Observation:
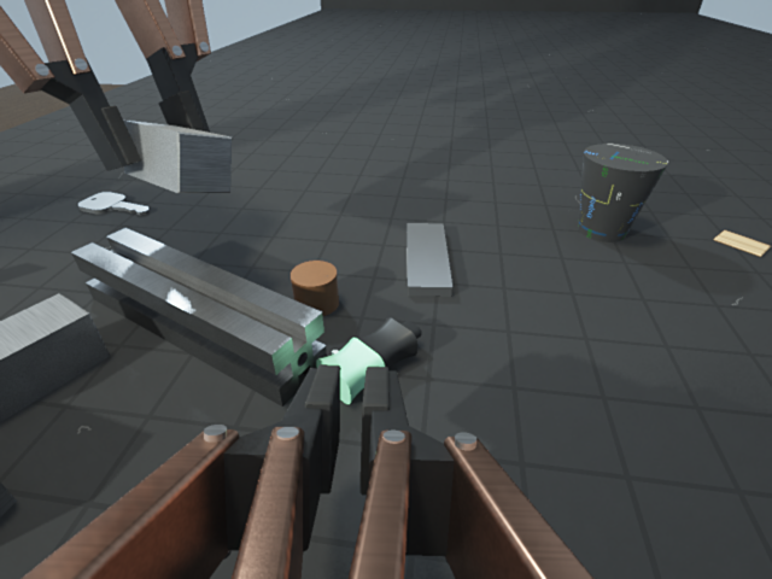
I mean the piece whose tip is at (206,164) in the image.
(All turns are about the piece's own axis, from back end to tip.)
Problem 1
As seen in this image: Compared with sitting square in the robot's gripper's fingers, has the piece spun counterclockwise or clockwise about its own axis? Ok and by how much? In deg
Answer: 18 degrees clockwise
